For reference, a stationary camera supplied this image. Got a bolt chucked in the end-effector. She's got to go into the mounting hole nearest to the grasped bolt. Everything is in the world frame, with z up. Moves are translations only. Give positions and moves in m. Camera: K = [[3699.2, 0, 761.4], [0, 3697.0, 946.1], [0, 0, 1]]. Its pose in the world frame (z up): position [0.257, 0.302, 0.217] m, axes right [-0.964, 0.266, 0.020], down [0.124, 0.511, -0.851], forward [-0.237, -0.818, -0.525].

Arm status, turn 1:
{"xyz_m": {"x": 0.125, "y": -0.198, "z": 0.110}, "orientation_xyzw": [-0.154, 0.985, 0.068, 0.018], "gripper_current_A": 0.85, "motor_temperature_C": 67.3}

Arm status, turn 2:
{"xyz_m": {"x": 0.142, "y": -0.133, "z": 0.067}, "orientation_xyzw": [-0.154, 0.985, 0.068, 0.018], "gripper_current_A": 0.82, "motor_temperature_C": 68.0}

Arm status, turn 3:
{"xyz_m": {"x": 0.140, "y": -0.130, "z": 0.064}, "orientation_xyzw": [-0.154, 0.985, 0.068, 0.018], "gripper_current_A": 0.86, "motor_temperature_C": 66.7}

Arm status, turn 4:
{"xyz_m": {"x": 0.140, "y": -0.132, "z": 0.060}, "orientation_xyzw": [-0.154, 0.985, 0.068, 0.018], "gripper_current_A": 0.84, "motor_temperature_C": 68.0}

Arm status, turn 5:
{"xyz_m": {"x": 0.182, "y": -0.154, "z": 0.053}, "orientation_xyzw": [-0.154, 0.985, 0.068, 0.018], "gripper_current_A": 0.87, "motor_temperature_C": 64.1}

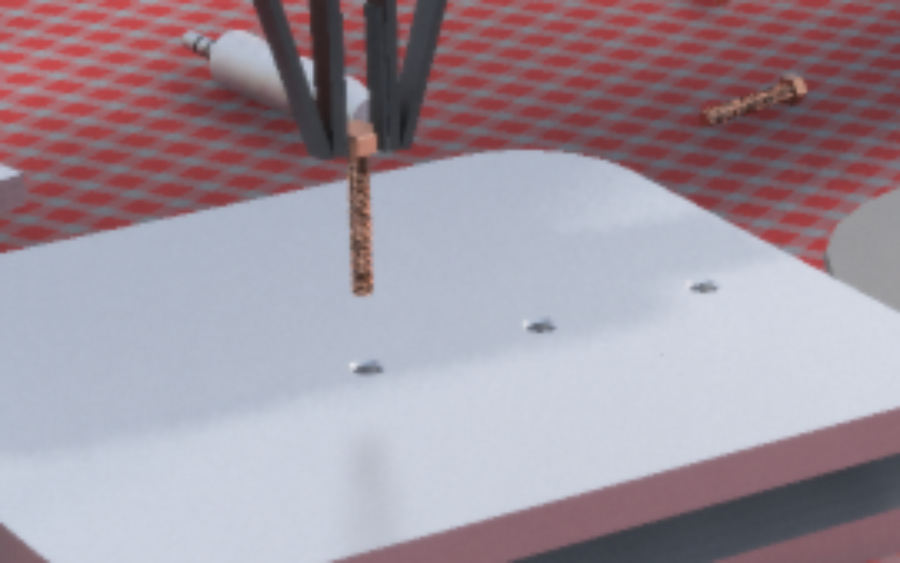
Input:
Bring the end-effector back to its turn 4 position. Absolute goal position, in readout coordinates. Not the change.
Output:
{"x": 0.140, "y": -0.132, "z": 0.060}

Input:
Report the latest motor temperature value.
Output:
64.1 C

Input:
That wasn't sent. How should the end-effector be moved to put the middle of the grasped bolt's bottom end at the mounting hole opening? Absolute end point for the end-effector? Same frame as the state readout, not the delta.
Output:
{"x": 0.182, "y": -0.154, "z": 0.042}
